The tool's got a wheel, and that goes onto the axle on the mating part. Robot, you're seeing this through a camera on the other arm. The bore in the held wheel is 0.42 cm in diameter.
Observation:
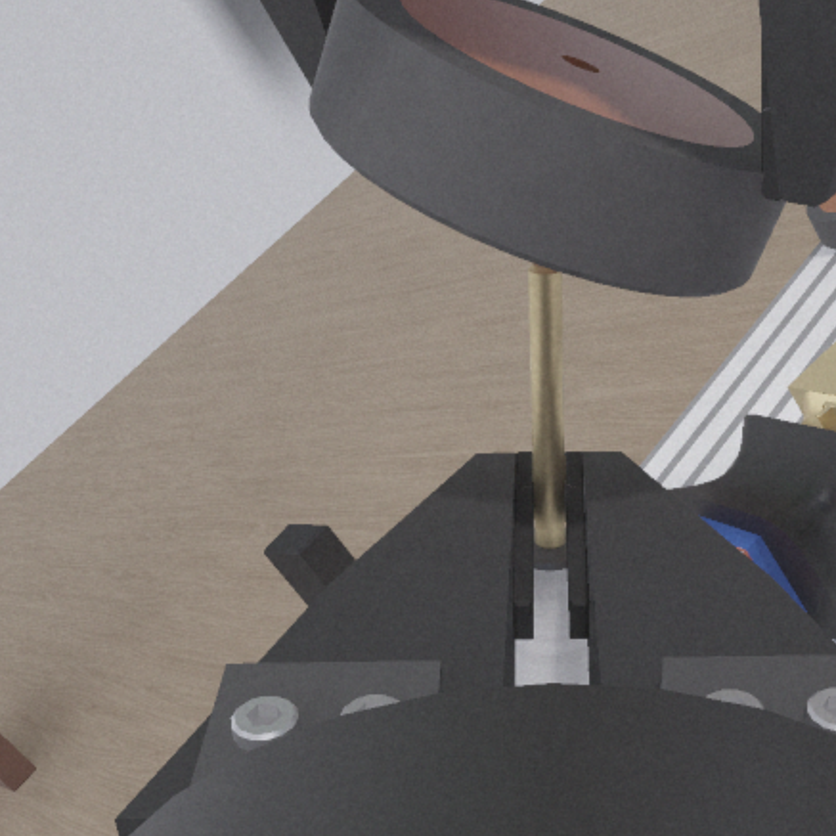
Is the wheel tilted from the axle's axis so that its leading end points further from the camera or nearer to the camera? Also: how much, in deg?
0°
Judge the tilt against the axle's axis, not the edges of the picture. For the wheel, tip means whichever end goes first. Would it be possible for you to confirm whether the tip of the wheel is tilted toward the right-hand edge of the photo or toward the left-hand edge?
It is tilted toward the left-hand edge.
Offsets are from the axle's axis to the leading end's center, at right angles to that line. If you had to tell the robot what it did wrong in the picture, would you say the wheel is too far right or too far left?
I'd say it's too far left.
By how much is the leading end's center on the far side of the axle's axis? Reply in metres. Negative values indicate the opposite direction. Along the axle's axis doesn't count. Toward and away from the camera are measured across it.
-0.001
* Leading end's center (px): (534, 186)
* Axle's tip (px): (545, 263)
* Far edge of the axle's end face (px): (544, 259)
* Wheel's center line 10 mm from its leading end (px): (569, 94)
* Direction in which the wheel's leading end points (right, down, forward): [-0.35, 0.81, 0.48]
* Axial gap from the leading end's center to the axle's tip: 0.009 m
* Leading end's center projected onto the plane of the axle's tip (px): (536, 267)
